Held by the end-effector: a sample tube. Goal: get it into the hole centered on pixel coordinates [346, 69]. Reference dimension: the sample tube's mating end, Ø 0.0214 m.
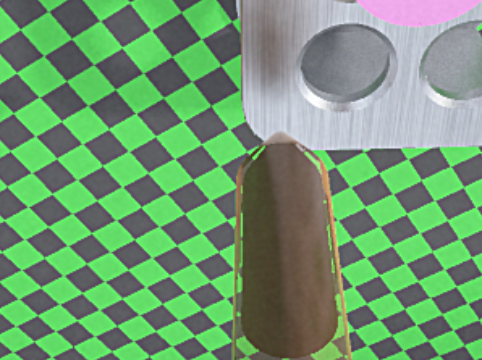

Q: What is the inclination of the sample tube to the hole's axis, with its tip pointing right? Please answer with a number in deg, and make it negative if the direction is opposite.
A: 1

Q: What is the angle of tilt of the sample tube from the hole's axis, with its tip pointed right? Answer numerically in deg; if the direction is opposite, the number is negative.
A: 1

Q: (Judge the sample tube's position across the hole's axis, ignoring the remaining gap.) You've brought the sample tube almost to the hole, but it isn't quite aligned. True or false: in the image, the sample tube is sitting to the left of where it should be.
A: True

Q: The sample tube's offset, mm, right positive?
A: -19 mm

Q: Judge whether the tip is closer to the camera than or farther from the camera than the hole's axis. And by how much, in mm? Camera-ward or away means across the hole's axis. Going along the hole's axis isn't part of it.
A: farther, 9 mm

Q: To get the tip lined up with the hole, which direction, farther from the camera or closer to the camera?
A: closer

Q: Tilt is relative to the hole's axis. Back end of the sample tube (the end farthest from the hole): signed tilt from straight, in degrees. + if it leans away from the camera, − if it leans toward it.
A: -6°

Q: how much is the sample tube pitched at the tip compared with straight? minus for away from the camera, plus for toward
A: -6°

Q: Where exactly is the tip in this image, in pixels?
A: (280,140)

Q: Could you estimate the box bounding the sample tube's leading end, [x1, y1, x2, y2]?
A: [269, 131, 290, 149]

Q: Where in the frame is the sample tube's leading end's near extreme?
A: (278,131)

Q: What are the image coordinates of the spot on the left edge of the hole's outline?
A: (302,77)

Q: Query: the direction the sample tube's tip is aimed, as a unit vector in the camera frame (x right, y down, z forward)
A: [0.02, -0.57, 0.82]

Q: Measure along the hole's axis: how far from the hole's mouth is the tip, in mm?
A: 12 mm

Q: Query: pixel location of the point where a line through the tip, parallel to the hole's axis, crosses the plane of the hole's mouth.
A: (277,112)
